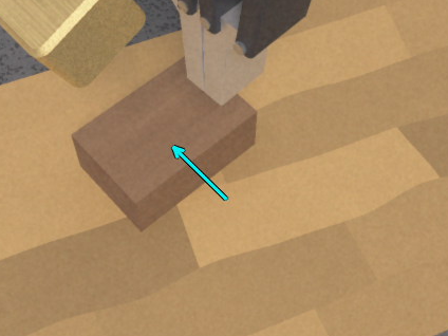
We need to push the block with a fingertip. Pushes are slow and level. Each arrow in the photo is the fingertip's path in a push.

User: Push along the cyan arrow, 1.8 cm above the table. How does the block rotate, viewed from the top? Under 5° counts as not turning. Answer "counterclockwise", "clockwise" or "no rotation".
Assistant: no rotation
